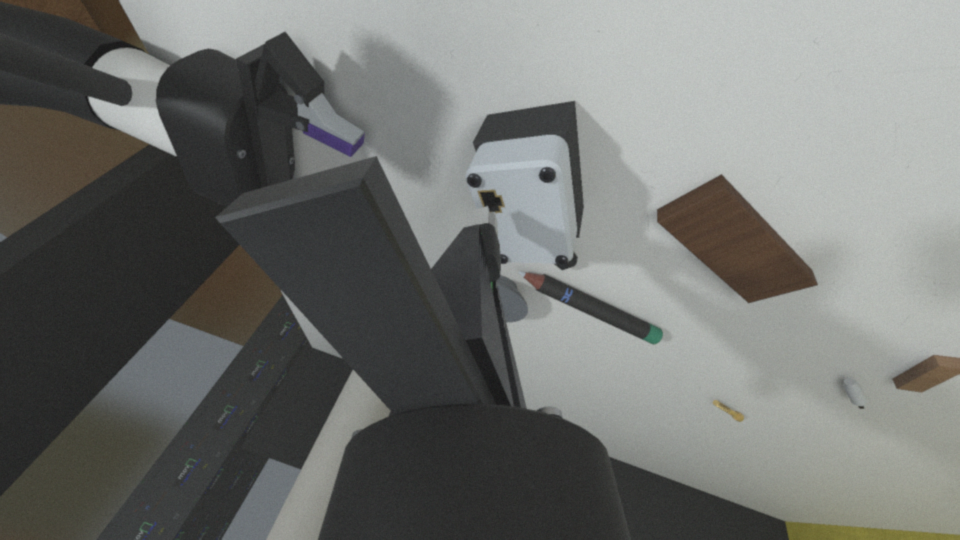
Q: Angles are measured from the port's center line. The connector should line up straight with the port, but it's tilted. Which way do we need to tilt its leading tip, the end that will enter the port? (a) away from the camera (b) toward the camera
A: b
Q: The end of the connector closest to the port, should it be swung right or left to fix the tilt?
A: It should be swung right.
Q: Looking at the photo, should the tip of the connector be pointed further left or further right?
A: It should be pointed further right.
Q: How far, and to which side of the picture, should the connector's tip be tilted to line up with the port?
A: 11.3° to the right
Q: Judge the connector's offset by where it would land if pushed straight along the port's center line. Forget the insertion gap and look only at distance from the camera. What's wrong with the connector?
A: Too close to the camera.
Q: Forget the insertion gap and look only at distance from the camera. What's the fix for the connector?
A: Move it away from the camera.
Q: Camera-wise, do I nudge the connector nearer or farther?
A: farther
